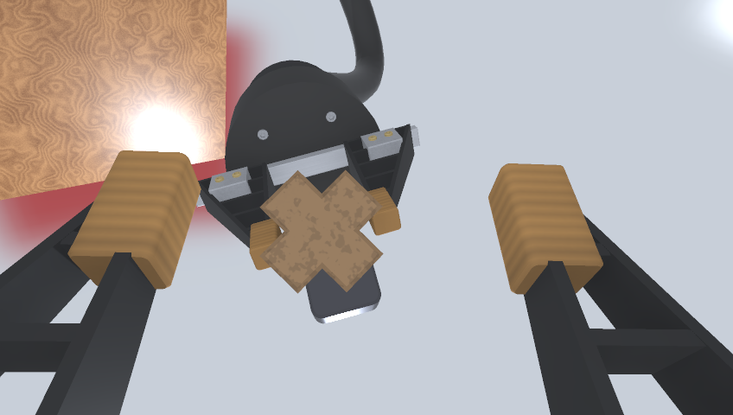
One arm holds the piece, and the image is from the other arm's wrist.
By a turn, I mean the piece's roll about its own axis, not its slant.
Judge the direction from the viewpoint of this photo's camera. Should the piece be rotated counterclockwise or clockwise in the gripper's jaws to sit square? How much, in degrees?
clockwise, 30 degrees
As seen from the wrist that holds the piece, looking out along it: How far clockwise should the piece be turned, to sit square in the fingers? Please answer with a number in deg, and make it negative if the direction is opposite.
-30
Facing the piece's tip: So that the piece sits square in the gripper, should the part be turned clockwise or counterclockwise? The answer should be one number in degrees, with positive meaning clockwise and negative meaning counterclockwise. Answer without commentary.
+30
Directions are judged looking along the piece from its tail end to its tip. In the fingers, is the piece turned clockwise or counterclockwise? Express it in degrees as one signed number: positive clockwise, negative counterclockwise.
+30
